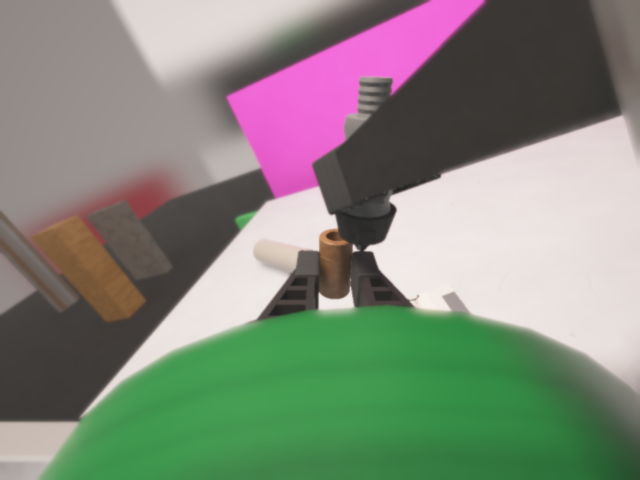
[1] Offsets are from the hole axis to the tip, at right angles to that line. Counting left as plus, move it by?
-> 8.7 mm

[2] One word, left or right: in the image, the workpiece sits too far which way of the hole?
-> right

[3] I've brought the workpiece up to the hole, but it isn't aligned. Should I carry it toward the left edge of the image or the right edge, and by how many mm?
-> The left edge, 8.7 mm

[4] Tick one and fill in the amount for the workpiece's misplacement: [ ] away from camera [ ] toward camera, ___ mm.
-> Toward camera, 8.2 mm

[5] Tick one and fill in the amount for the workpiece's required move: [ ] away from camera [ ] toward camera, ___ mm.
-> Away from camera, 8.2 mm

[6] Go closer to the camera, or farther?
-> Farther.
